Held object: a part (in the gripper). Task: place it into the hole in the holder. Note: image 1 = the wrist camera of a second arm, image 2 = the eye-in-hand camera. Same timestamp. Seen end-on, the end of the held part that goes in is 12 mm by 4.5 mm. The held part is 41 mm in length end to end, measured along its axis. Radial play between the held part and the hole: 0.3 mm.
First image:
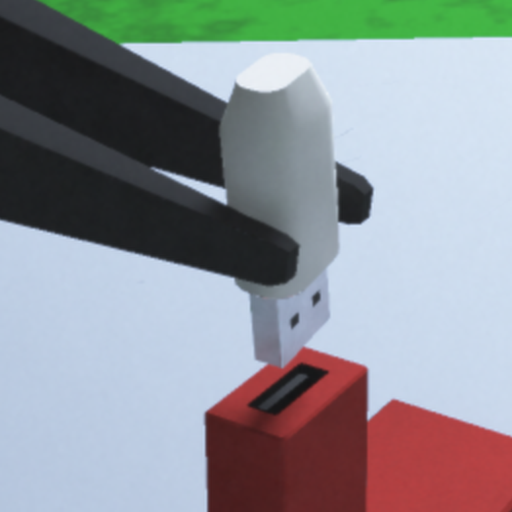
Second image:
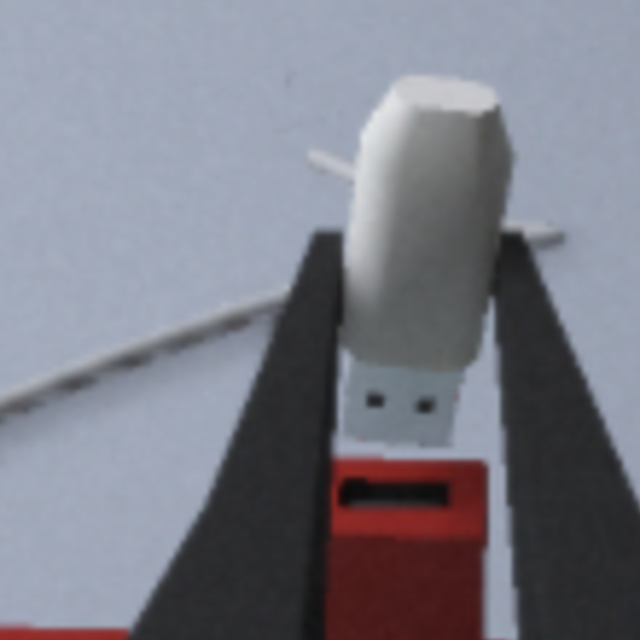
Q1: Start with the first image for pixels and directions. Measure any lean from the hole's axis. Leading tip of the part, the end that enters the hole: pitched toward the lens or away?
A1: Away
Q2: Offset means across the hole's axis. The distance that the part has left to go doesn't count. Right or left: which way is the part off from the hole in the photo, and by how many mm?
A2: Right, 1 mm
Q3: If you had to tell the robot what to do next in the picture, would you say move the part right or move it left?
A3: I'd say move it left.
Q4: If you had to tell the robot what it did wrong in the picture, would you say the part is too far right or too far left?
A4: I'd say it's too far right.
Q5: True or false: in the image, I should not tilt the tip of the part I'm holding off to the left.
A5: False
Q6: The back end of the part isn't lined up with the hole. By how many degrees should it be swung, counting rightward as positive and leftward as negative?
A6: +3.0°
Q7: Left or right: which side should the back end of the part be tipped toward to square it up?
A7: Right
